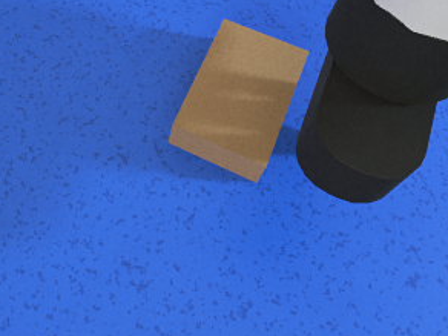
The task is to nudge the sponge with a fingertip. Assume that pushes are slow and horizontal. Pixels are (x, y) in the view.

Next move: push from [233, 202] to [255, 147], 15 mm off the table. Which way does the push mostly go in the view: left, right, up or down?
up

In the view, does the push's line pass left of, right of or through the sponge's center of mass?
Right of it

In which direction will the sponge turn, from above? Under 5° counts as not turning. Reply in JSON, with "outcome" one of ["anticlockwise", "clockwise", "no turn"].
{"outcome": "anticlockwise"}
